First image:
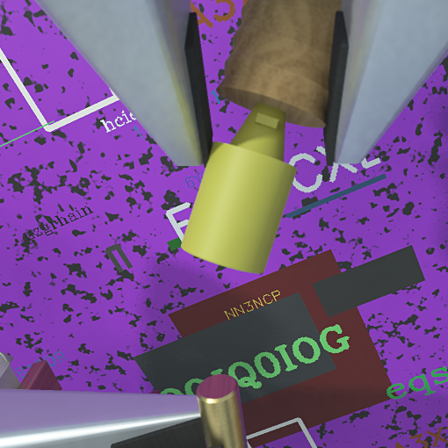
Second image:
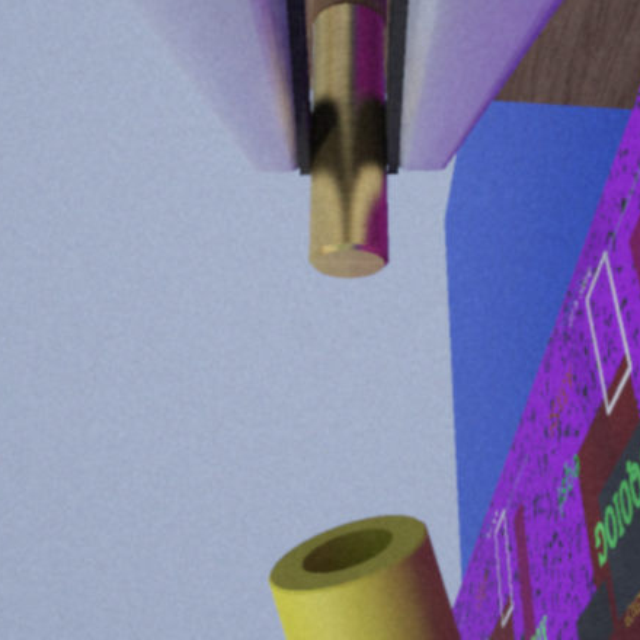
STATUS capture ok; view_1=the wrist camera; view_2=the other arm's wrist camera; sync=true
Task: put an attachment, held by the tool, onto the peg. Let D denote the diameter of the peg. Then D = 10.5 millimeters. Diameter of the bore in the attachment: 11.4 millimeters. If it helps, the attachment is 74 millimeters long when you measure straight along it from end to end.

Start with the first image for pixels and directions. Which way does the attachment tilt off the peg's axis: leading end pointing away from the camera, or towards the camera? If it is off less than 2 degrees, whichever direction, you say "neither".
towards
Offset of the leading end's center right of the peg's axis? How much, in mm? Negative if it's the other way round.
6.0
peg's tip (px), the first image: (217, 386)
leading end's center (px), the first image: (222, 259)
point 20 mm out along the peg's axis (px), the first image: (205, 316)
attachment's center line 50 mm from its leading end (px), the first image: (290, 48)
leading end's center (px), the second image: (347, 549)
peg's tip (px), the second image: (348, 264)
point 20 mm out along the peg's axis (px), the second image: (348, 418)
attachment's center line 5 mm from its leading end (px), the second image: (359, 590)
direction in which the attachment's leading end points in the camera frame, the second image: [-0.29, -0.96, 0.00]
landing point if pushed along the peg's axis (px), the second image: (347, 282)
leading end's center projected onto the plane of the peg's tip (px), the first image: (241, 383)
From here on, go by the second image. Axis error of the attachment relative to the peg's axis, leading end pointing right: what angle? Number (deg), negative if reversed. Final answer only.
-17
